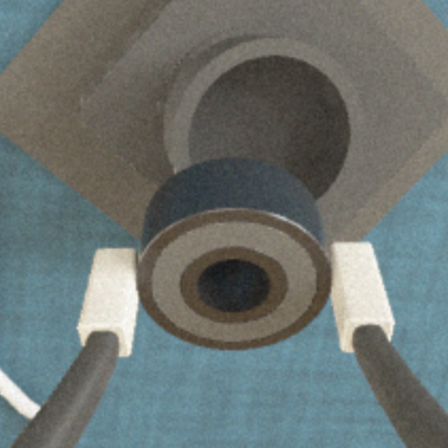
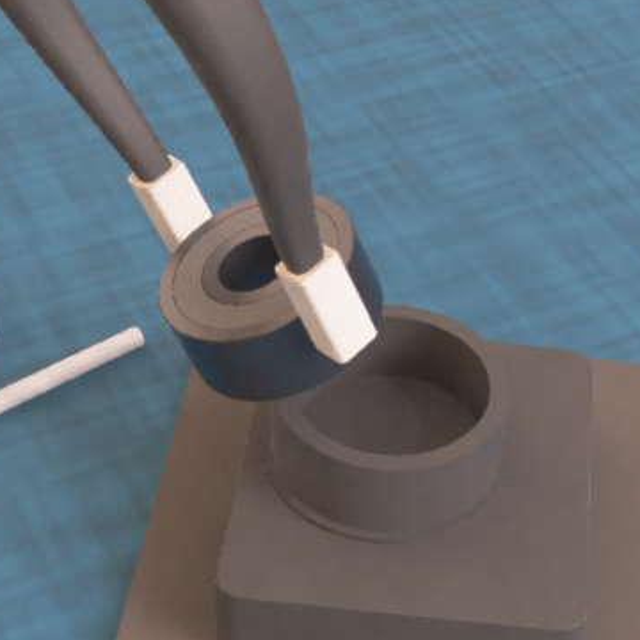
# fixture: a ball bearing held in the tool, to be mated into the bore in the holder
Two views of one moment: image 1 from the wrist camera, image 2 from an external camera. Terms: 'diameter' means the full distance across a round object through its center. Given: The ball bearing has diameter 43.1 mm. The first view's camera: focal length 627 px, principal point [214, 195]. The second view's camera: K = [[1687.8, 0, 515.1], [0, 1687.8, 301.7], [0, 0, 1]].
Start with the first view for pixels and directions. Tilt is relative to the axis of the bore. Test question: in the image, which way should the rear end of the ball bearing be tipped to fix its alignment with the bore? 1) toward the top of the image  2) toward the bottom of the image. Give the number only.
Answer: 1
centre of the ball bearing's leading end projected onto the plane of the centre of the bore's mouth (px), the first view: [219, 210]

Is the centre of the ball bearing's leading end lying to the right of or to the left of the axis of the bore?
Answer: left

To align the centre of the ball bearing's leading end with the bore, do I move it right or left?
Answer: right
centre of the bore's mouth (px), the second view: [391, 383]
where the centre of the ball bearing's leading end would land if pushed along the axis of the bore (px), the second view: [286, 379]

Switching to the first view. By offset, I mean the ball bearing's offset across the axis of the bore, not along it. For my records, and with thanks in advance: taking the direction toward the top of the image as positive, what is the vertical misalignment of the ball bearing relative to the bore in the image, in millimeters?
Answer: -18 mm

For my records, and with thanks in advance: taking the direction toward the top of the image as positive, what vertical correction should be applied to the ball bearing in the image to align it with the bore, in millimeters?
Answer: +18 mm
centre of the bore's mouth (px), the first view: [271, 140]
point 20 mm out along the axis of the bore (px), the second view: [396, 315]
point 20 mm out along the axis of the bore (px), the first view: [294, 159]

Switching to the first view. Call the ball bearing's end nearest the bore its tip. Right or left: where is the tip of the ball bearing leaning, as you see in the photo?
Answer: right

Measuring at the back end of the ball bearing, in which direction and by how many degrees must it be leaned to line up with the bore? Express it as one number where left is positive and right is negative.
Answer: -10.5°
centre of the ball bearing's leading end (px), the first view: [232, 231]
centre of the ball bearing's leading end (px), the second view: [287, 323]
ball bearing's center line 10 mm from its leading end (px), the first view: [233, 259]
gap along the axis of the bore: 17 mm
